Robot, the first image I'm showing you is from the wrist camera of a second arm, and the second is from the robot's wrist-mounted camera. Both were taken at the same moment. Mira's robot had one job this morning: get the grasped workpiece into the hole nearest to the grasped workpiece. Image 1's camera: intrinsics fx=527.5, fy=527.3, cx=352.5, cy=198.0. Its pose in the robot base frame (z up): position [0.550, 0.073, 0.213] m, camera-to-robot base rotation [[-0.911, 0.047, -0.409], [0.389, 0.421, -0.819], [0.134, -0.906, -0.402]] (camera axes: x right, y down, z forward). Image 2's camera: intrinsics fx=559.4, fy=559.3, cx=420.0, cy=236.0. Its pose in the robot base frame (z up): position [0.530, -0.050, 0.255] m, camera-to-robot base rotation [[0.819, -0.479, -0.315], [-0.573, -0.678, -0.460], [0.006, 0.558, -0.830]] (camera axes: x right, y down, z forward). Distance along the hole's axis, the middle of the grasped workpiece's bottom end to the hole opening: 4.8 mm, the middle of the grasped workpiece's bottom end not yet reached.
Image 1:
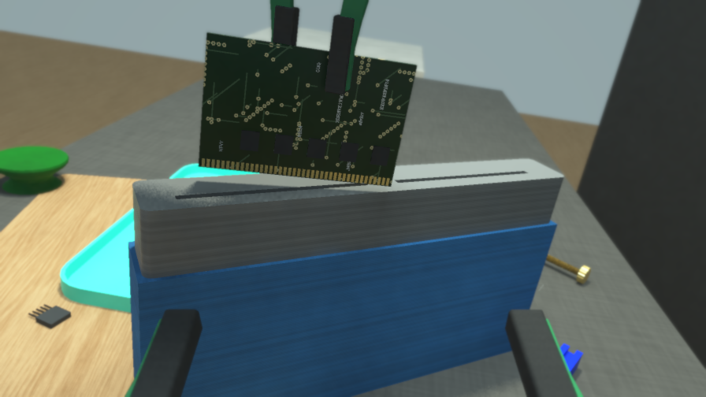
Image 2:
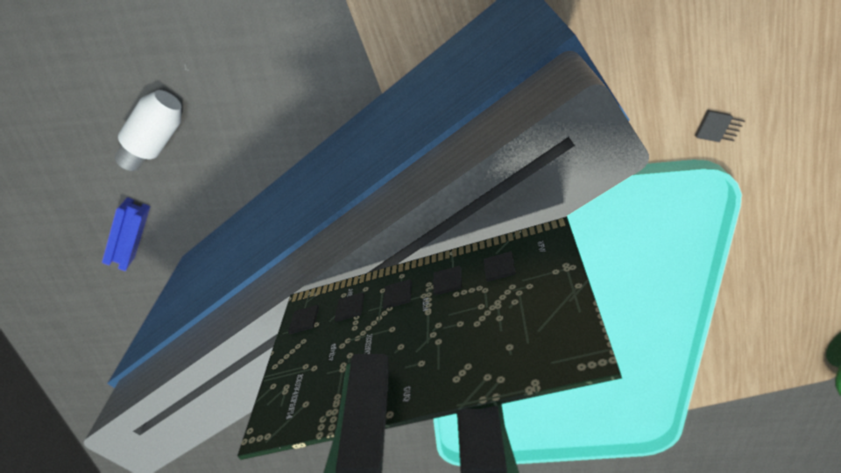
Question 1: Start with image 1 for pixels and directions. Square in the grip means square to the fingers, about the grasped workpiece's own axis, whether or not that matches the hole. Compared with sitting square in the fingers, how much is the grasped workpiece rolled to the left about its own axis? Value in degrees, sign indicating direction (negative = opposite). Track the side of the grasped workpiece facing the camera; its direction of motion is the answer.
-21
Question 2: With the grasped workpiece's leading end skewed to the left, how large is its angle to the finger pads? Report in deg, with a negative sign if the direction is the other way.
2
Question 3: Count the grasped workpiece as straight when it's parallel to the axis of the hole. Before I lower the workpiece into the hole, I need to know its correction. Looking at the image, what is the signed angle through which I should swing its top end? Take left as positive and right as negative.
2°
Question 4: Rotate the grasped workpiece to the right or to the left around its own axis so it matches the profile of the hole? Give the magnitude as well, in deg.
18° right
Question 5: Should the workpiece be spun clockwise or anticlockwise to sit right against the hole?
anticlockwise
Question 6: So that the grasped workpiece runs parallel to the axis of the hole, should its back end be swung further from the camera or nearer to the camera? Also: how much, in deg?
1° nearer
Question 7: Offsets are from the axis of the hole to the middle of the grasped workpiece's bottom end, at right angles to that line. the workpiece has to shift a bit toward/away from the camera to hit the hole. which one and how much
toward, 5.4 mm
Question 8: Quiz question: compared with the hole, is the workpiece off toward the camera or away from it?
Away from it
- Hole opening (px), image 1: (279, 190)
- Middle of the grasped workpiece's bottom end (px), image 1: (298, 176)
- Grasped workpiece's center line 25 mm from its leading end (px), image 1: (306, 121)
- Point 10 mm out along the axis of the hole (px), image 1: (281, 168)
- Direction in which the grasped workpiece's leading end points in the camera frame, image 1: [-0.17, 0.91, 0.39]
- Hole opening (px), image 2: (441, 228)
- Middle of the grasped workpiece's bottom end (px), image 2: (421, 259)
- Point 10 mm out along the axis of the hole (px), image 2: (442, 248)
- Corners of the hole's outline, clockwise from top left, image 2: (329, 297), (567, 137), (574, 146), (337, 304)
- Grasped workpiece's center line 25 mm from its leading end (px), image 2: (419, 320)
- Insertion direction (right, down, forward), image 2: [-0.01, -0.56, 0.83]
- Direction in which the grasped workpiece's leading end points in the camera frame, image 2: [0.03, -0.58, 0.82]
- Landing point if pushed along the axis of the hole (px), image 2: (421, 249)
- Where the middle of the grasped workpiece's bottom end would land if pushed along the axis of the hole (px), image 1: (297, 186)
